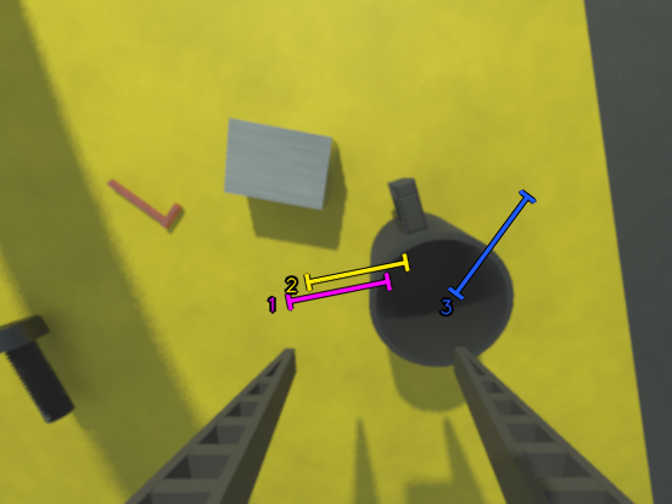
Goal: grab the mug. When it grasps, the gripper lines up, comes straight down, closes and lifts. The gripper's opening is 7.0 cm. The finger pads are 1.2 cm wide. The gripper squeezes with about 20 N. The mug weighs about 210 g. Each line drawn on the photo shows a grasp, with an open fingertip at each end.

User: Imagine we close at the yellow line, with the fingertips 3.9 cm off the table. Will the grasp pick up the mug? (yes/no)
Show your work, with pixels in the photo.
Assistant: Open fingertips: (308, 282) and (406, 262)
Way in: clear.
The fingers overlap it by 5.2 cm from their tips.
Width at the pads: 0.5 cm
Once gripped, the pads press on it about 10° from head-on.
Weight: about 210 g
Center of mass: (421, 264), 3.4 cm horizontally from the middle of where it's gripped
The pads can hold that.
Answer: yes
